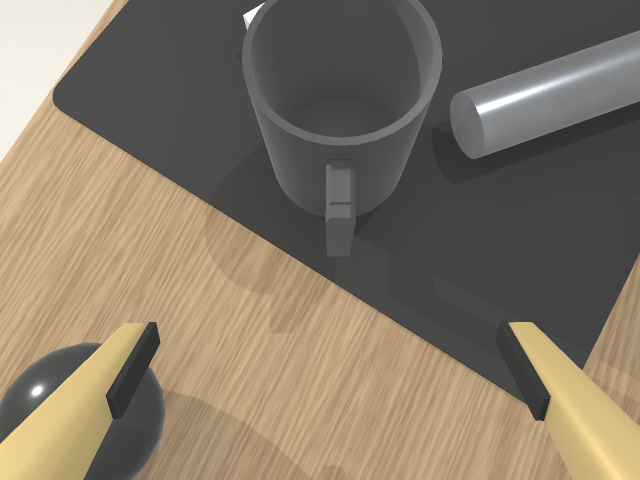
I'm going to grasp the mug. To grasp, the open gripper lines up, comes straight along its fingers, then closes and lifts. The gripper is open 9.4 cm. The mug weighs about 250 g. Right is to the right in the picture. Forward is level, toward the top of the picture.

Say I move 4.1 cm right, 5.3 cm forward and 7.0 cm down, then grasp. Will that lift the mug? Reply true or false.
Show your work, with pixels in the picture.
Open fingertips: (315, 219) and (522, 218)
Their height above the table: 6.4 cm
Way in: clear.
The fingers overlap it by 1.7 cm from their tips.
Width at the pads: 1.4 cm
Once gripped, the pads press on it head-on.
Weight: about 250 g
Center of mass: (339, 132)
The pads can hold that.
Answer: true

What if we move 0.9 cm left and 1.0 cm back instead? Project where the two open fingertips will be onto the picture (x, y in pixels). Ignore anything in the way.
(125, 369) and (468, 370)

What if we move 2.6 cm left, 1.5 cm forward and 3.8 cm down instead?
(130, 293) and (384, 292)

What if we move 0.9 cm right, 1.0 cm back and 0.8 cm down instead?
(196, 367) and (521, 367)

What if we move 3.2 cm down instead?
(193, 335) and (463, 334)

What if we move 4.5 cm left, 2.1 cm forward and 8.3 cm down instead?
(133, 292) and (331, 291)

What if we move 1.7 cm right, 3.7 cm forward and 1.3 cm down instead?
(234, 217) and (525, 214)

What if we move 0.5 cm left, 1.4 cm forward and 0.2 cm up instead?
(143, 282) and (476, 281)
